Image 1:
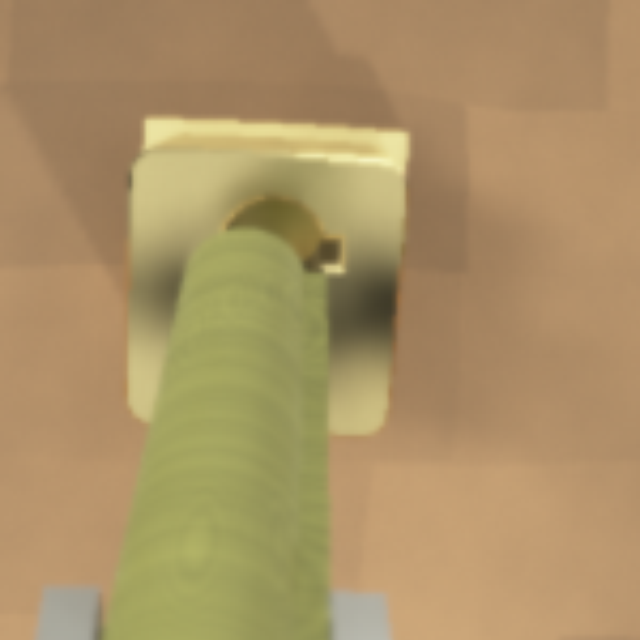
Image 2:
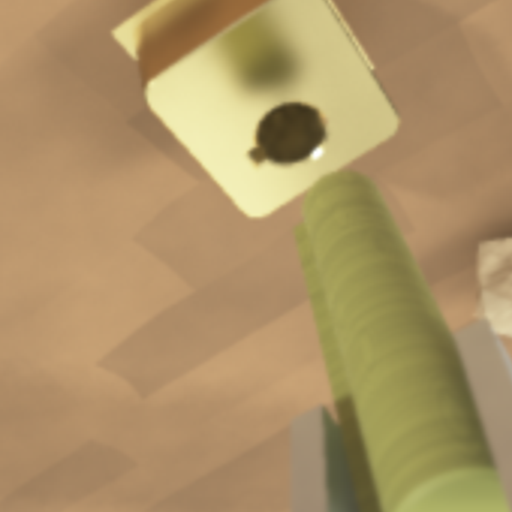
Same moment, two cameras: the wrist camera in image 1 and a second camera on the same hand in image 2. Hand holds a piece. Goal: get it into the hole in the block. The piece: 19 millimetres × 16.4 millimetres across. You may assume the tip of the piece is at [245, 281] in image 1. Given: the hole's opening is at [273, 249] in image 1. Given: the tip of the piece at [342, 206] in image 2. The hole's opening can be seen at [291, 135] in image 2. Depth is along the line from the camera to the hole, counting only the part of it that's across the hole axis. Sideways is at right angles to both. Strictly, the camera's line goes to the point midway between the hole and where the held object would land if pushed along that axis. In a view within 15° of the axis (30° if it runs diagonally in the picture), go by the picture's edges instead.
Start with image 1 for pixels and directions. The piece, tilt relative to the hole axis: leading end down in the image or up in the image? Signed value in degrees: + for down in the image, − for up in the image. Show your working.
Leading end at [245, 281]
50 mm back along its center line: [218, 498]
If it were straight, that would be at [219, 382]
The difference has a component of 120.8 px down in the image
At about 9.85 px/mm, that's 120.8 / 9.85 = 12.3 mm
Its tail end leans asin(12.3 / 50) = 14° that way, so its leading end points up in the image
Final answer: -14
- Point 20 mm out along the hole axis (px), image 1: [269, 271]
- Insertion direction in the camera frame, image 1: [0.04, -0.45, 0.89]
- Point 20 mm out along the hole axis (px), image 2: [313, 179]
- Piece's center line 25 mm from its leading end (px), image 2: [363, 260]
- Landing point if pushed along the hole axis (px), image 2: [303, 130]
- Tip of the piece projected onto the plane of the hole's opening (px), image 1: [255, 244]
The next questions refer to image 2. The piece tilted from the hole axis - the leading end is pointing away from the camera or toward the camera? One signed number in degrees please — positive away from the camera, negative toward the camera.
14
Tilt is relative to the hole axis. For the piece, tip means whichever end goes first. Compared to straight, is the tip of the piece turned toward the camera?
No
